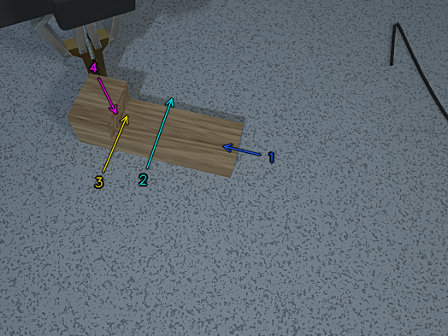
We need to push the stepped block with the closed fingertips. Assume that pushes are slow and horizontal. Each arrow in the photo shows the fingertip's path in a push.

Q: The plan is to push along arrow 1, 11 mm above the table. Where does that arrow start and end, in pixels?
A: From (260, 154) to (224, 146)

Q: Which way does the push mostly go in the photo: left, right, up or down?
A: left

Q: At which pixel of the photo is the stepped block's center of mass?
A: (146, 126)

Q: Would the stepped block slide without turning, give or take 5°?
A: Yes.
